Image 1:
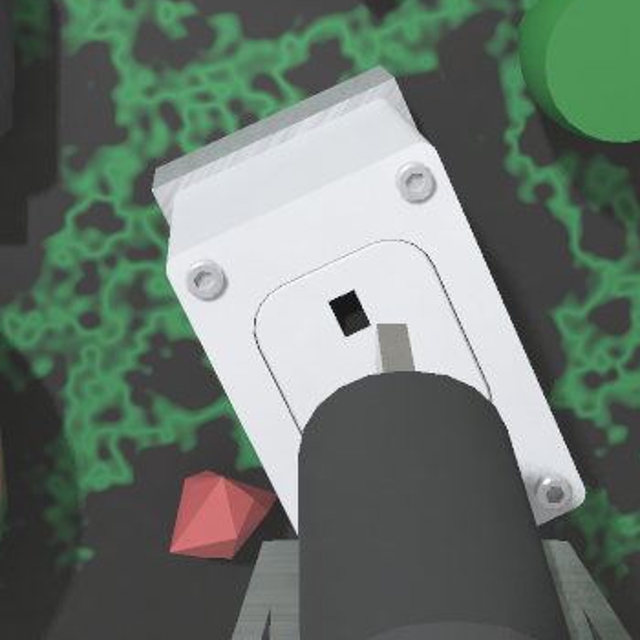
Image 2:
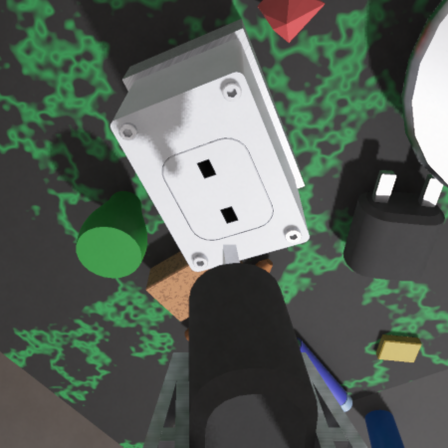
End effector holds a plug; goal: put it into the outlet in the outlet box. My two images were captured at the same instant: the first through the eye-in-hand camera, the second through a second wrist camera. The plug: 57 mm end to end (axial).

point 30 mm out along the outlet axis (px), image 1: (408, 458)
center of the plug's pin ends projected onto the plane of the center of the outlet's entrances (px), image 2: (228, 215)
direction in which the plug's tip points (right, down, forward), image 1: [0.00, -0.32, 0.95]
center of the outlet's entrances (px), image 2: (218, 192)
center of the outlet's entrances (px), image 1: (375, 367)
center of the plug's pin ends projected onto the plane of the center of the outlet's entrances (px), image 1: (352, 312)
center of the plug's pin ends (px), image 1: (388, 410)
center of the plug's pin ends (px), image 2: (227, 283)
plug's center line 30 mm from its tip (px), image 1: (411, 581)

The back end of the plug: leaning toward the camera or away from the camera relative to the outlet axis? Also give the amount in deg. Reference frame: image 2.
toward, 9.6°
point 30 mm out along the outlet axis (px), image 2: (216, 246)
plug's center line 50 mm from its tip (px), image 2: (249, 428)

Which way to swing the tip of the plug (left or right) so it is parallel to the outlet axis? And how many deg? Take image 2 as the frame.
right, 5.0°

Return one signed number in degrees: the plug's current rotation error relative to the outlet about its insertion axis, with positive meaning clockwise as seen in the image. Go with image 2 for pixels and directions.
24.0

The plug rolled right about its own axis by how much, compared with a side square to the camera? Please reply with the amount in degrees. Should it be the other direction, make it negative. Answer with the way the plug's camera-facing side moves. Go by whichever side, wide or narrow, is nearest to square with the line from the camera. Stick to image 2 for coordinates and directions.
+8.7

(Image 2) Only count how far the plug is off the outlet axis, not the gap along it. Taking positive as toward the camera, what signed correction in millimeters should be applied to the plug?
+10 mm

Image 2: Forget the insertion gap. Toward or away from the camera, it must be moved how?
Toward the camera

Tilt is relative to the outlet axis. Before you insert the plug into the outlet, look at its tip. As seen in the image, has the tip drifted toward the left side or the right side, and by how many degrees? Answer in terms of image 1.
The right side, 7.7 degrees
